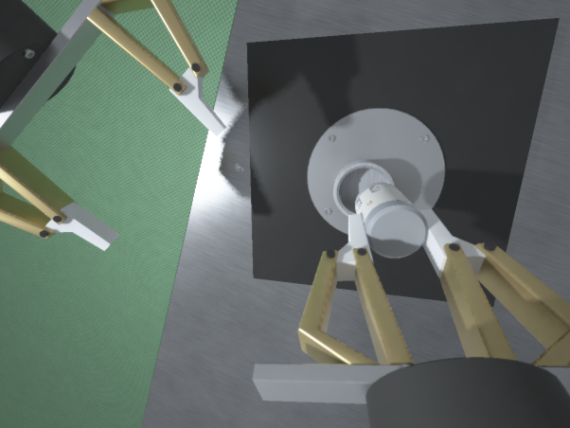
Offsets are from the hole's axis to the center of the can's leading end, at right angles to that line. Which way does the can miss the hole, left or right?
right
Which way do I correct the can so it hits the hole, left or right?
left
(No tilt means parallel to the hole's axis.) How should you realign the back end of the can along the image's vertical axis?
Tilt it up
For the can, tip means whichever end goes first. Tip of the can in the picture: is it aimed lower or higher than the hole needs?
higher
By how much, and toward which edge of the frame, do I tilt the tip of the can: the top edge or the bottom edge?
6.8° toward the bottom edge
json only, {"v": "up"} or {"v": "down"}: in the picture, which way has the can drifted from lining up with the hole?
{"v": "down"}
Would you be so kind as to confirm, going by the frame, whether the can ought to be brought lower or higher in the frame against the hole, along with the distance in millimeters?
Higher, 2 mm
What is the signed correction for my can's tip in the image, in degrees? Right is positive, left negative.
6.4°
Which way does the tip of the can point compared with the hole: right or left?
Left
